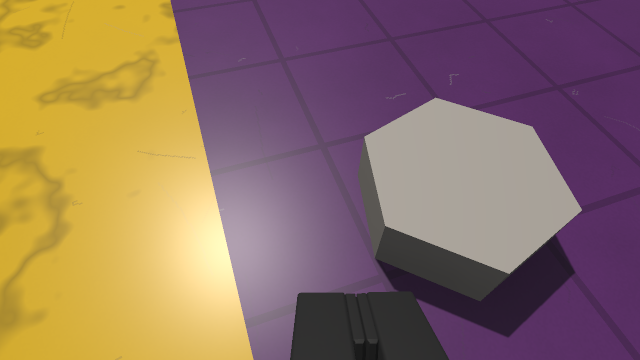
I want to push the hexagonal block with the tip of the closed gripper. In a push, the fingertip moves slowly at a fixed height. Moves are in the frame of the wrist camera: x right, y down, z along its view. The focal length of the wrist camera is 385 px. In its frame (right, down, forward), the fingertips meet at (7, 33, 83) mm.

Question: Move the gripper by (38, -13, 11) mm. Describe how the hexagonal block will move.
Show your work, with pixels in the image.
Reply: The push goes from (354, 333) to (507, 263).
In the image, it goes mostly right.
The center of mass is at (455, 190). Projected to the push's height, it's at (458, 185).
The push's line passes below the center of mass.
Pushing right, below the center of mass, turns it counterclockwise.
Answer: It slides, and turns counterclockwise by about 25° (seen from above).

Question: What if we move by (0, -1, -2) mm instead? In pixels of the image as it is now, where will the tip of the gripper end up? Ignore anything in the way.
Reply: (354, 331)

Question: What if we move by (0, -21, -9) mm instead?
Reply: (358, 240)
